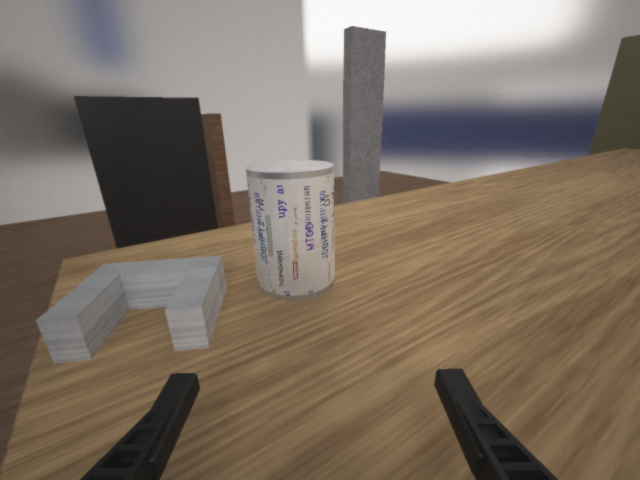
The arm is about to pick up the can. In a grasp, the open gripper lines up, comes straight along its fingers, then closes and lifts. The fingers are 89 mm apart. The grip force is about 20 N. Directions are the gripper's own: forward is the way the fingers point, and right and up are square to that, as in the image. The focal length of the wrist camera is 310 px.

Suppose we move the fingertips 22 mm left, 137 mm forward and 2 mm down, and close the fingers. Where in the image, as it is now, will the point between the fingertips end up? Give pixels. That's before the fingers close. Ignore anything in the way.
(290, 246)

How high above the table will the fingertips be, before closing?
53 mm

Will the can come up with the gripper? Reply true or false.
false
